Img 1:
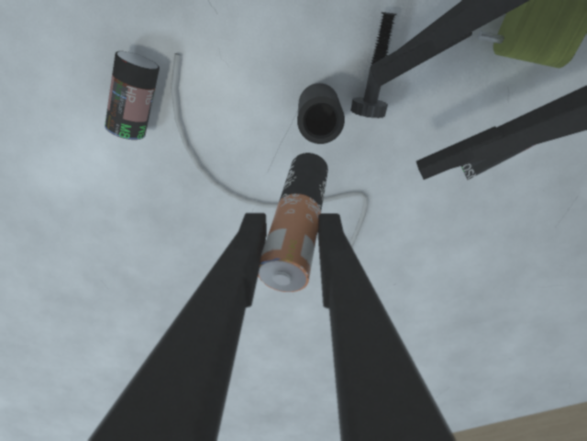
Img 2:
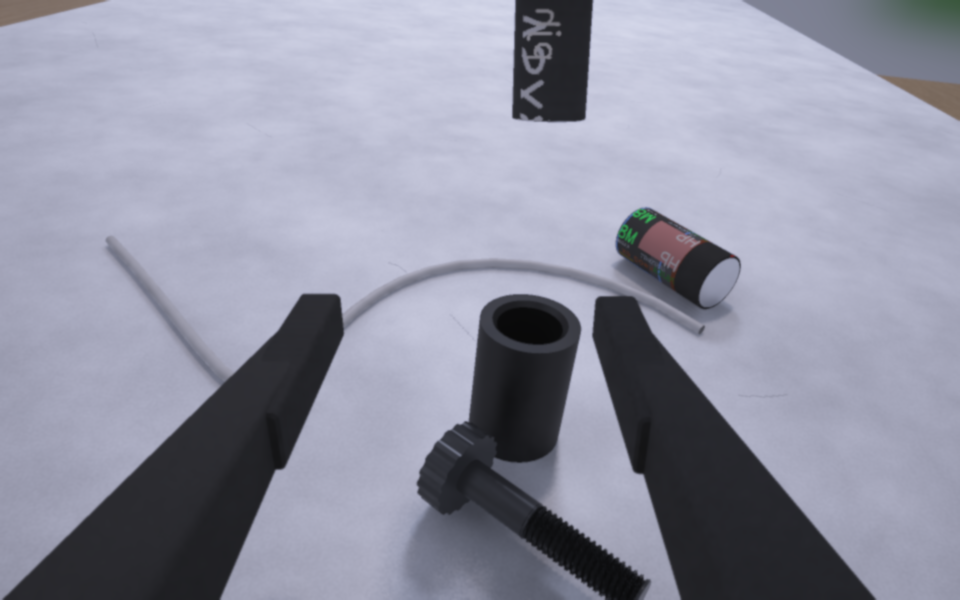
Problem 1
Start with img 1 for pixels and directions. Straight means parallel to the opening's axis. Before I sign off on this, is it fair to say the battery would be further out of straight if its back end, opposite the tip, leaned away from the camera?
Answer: Yes
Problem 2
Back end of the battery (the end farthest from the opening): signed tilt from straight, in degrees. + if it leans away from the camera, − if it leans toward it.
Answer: 10.1°
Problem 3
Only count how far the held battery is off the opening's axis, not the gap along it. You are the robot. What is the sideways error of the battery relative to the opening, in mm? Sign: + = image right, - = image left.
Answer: -8.1 mm
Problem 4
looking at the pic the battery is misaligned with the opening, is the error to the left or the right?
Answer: to the left
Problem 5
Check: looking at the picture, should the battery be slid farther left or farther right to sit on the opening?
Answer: Farther right
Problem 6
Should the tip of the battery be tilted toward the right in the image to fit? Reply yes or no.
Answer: no
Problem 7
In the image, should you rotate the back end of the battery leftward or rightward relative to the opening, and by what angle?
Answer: Rightward, 9.7°
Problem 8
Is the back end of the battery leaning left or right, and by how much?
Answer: Left, 9.7°
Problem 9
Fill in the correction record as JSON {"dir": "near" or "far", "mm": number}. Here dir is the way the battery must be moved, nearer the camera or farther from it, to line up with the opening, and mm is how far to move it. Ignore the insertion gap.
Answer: {"dir": "near", "mm": 6.5}
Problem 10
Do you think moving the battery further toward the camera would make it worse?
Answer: No
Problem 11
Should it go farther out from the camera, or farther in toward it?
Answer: Farther in toward the camera, 6.5 mm.
